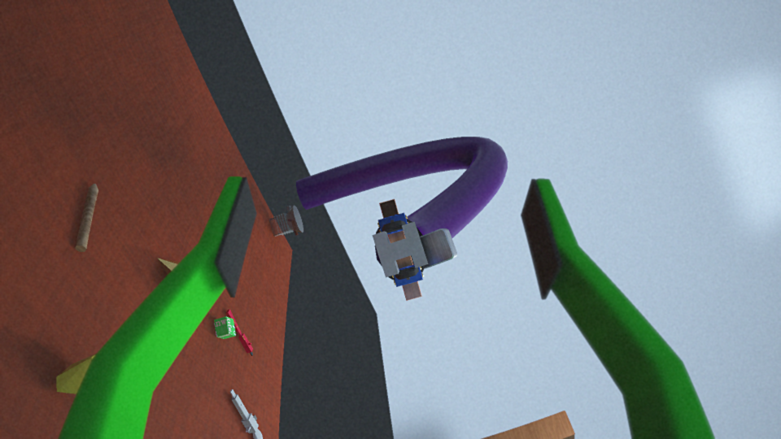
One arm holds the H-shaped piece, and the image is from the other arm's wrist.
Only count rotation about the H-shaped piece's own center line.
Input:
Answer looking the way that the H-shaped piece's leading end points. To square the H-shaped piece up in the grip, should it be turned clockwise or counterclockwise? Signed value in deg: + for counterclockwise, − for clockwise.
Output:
2
